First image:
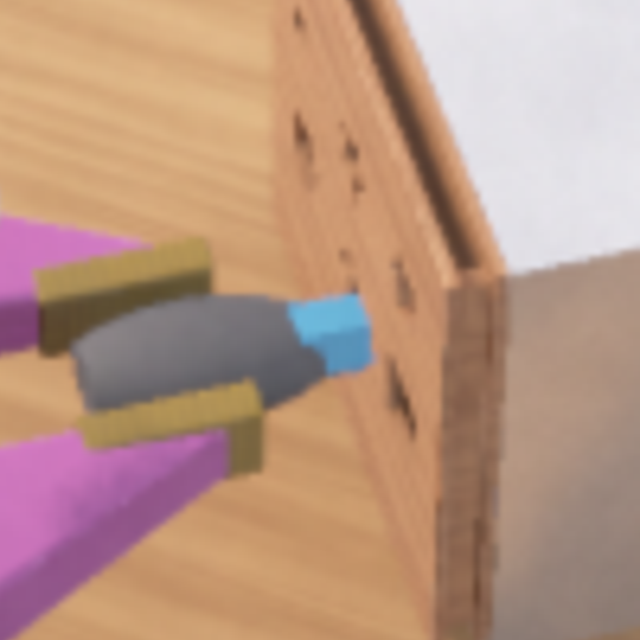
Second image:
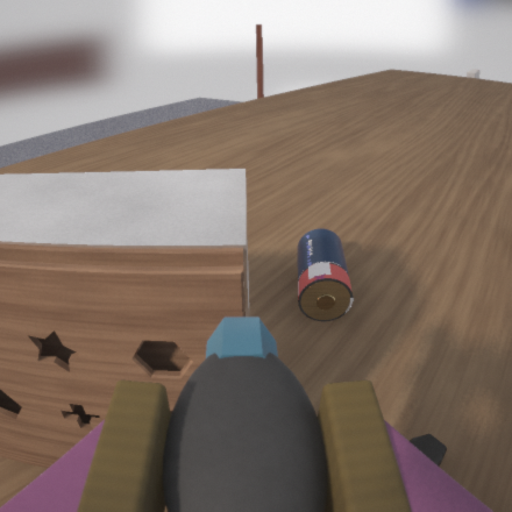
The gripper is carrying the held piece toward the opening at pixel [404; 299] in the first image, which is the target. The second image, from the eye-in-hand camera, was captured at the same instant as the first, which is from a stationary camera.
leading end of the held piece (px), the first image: (361, 332)
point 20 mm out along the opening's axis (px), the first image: (270, 328)
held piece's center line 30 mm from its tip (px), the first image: (151, 370)
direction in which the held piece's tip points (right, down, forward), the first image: [0.95, -0.15, 0.27]
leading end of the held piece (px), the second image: (241, 339)
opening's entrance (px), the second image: (162, 360)
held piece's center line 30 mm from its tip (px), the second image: (245, 489)
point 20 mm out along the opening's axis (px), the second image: (146, 432)
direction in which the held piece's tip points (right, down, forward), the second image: [-0.02, -0.24, 0.97]
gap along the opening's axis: 11.9 mm
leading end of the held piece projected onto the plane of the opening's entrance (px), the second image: (241, 298)
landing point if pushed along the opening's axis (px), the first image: (444, 314)

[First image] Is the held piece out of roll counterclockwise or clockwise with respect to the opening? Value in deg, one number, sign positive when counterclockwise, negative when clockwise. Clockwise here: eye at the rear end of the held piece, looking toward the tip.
-2

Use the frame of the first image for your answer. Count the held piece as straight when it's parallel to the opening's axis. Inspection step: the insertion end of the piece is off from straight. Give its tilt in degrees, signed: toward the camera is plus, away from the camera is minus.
-4°

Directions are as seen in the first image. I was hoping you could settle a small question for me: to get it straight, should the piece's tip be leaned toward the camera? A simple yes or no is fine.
Yes

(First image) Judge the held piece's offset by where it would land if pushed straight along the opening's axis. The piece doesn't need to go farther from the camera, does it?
Yes, it does.

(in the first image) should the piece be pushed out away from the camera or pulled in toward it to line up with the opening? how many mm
pushed out away from the camera, 25.1 mm

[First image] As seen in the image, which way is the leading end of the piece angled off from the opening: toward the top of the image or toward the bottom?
bottom

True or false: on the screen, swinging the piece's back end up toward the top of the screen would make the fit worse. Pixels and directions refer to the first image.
True
